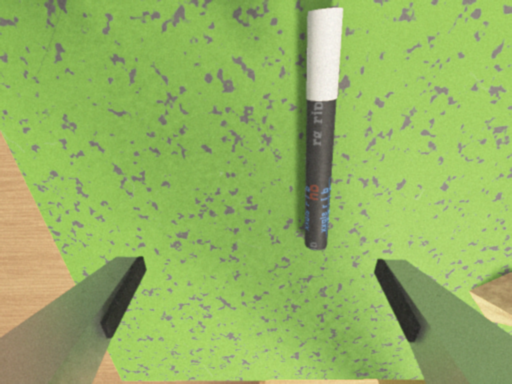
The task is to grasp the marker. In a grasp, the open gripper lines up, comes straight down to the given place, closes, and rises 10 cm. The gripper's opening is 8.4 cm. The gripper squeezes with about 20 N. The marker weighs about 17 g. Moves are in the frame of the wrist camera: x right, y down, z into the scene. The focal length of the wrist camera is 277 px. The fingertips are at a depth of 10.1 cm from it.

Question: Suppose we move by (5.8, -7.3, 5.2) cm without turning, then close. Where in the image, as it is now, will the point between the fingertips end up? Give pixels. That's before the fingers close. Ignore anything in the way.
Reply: (362, 107)

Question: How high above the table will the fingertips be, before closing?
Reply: 0.7 cm

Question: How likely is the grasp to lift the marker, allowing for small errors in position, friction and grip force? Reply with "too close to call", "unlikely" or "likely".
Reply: likely

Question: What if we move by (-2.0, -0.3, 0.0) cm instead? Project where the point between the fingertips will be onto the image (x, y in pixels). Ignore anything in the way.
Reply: (204, 256)

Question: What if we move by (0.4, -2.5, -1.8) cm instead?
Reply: (272, 196)

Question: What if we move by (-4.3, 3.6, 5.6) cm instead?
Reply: (183, 301)

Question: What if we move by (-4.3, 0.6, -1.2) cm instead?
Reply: (125, 292)

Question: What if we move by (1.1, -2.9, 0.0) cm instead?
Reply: (289, 185)

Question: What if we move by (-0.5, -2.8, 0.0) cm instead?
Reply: (246, 188)
